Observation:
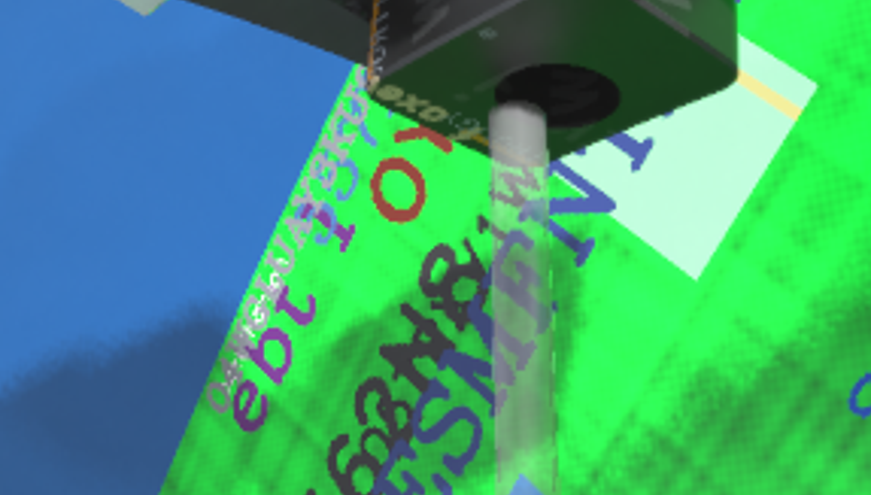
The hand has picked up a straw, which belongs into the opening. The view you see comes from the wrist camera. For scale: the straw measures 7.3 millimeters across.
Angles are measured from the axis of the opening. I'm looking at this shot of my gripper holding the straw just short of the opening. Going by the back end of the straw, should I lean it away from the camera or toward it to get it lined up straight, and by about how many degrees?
Away from the camera, 2°
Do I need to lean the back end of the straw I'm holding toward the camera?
No.
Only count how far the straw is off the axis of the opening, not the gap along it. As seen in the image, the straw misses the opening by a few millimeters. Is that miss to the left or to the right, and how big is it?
To the left, 5.1 mm
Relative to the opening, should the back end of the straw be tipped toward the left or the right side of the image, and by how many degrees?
Toward the left side, 3 degrees
